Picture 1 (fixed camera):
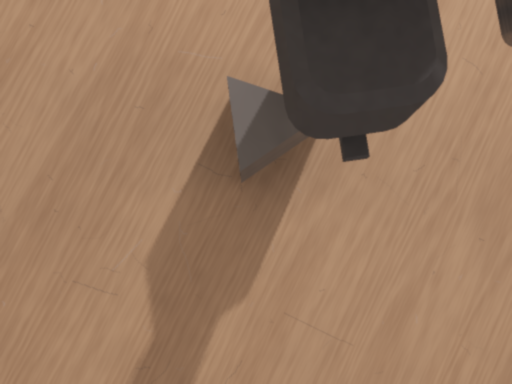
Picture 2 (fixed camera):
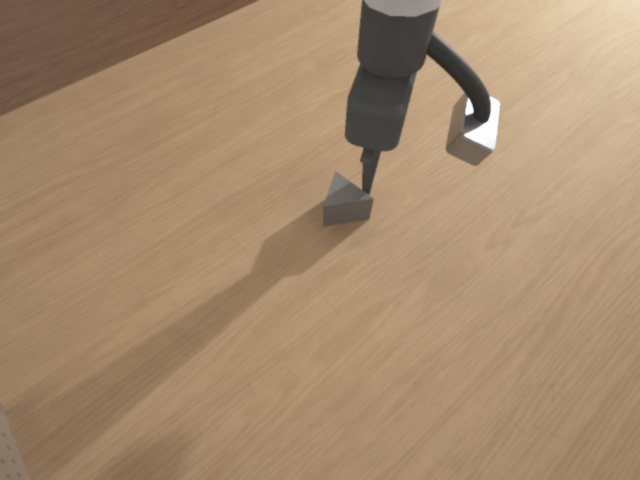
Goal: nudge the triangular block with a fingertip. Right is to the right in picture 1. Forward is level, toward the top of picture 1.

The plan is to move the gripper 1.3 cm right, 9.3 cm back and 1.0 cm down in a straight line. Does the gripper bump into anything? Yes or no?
Yes
